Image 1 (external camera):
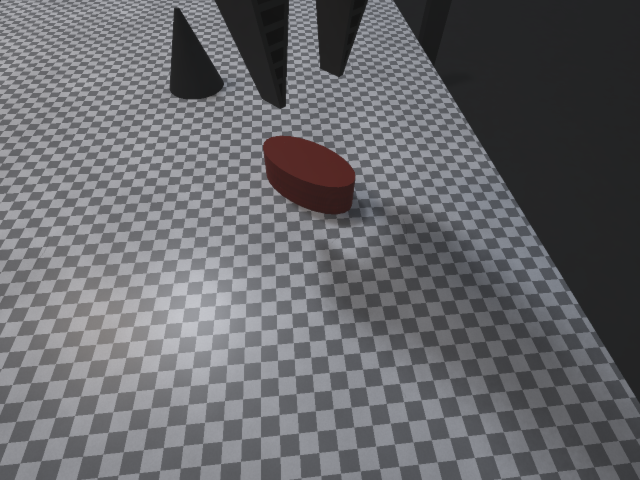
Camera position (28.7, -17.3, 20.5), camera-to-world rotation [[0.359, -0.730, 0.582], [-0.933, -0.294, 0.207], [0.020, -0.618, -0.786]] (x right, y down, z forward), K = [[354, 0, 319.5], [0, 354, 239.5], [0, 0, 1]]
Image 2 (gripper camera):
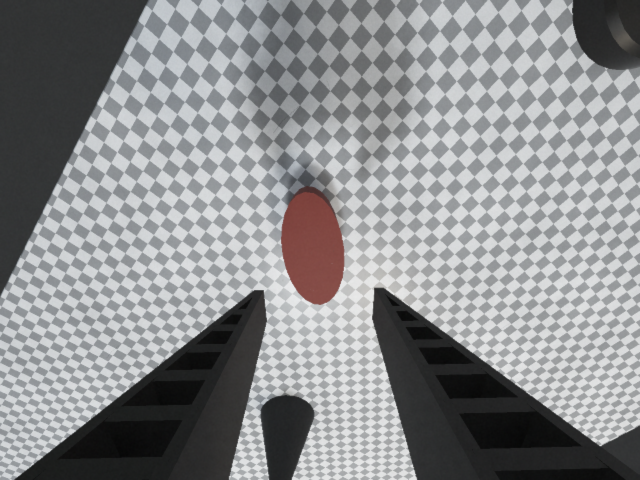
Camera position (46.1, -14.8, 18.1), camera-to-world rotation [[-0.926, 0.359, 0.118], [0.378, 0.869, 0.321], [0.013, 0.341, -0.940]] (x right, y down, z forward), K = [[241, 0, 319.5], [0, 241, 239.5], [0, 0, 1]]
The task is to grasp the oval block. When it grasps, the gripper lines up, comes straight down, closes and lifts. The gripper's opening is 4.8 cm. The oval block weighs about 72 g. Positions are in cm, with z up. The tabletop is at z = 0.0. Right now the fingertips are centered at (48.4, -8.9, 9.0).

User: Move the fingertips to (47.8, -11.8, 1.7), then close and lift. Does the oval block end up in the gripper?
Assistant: Yes.
